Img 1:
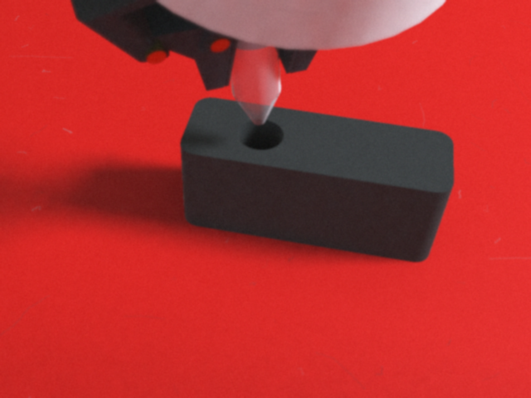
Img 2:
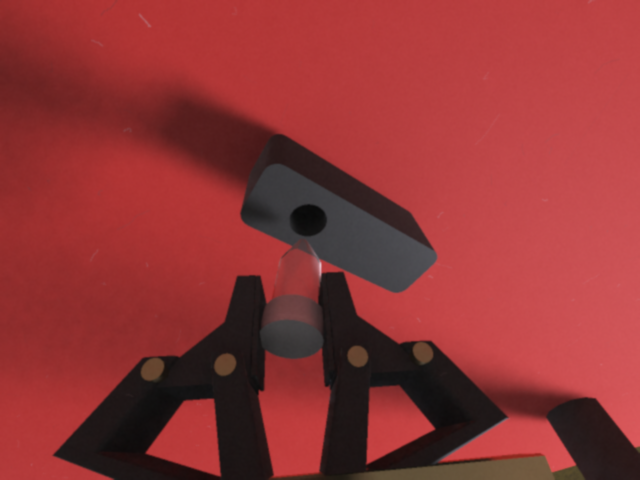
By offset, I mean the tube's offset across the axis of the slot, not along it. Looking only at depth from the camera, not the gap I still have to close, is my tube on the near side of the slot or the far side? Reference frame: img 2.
It's on the far side.
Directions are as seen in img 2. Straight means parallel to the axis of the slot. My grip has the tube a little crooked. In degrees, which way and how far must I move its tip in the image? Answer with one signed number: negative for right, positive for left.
6.7°
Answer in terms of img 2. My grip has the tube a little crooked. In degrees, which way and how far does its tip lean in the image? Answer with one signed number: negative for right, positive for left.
-6.7°
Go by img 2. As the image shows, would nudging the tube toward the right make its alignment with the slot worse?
No
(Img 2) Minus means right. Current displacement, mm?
2.6 mm
